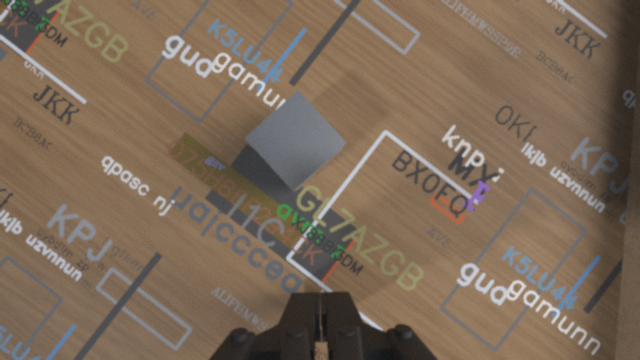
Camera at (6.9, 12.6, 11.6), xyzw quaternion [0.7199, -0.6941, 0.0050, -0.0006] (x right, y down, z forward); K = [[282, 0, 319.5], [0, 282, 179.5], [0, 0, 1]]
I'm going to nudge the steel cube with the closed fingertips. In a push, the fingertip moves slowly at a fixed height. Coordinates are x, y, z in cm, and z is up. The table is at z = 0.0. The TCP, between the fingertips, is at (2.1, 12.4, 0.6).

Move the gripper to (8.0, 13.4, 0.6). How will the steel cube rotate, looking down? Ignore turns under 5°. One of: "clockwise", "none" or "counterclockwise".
clockwise

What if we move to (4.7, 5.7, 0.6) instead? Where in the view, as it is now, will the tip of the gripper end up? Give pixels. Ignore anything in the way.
(492, 244)
